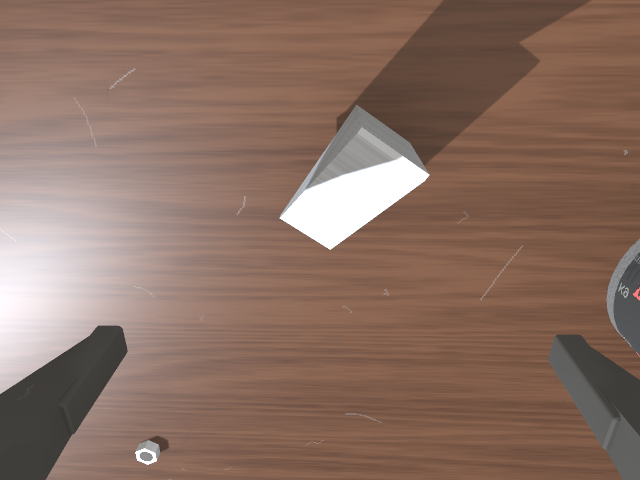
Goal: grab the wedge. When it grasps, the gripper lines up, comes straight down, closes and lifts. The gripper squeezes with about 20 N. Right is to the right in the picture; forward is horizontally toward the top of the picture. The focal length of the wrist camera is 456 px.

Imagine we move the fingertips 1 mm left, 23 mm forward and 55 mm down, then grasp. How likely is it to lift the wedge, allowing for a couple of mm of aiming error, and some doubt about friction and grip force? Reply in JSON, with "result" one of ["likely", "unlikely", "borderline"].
{"result": "likely"}

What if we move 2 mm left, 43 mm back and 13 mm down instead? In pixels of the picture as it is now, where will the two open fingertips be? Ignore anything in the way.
(159, 419) and (496, 428)

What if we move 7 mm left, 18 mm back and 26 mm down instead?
(146, 334) and (481, 341)

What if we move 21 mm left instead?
(49, 337) and (468, 345)

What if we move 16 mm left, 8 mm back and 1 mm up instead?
(71, 362) and (481, 372)

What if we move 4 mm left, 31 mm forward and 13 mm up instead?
(51, 256) and (591, 263)

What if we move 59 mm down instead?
(192, 242) and (483, 245)

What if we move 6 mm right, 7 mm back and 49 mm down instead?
(201, 271) and (504, 275)
